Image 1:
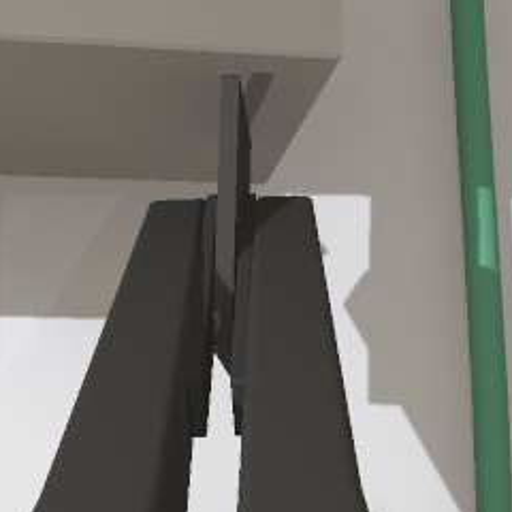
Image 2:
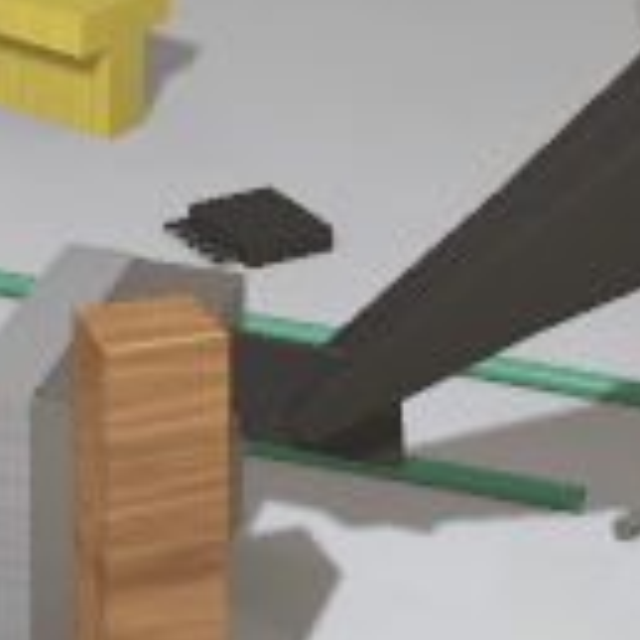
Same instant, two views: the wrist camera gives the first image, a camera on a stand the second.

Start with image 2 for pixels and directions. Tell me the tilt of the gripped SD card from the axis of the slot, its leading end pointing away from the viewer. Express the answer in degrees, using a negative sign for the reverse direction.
2

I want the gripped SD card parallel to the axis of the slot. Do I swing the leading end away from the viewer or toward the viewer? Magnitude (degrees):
toward, 2 degrees

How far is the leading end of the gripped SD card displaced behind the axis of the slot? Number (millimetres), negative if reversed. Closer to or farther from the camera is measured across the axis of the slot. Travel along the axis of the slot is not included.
-1.2

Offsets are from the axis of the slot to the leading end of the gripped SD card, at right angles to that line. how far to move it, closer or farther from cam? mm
farther, 1.2 mm

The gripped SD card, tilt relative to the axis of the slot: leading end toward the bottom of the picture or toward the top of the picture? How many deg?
up, 1 degree

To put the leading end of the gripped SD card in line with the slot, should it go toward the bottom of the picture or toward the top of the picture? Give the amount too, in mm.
up, 0.5 mm

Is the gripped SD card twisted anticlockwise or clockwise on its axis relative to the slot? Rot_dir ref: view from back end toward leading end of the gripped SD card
anticlockwise
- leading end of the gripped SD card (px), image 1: (237, 109)
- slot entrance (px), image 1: (247, 109)
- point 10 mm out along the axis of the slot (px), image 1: (248, 186)
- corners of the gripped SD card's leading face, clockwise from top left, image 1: (221, 74), (239, 74), (251, 140), (235, 140)
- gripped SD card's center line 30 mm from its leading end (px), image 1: (230, 348)
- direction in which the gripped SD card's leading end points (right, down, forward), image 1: [0.01, -0.98, 0.20]
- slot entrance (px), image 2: (235, 380)
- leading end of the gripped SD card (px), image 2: (234, 383)
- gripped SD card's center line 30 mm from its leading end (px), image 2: (390, 414)
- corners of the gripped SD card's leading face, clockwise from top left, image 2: (233, 328), (238, 430), (235, 437), (229, 334)
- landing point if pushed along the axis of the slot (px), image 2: (233, 383)
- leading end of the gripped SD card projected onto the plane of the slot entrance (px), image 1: (237, 108)
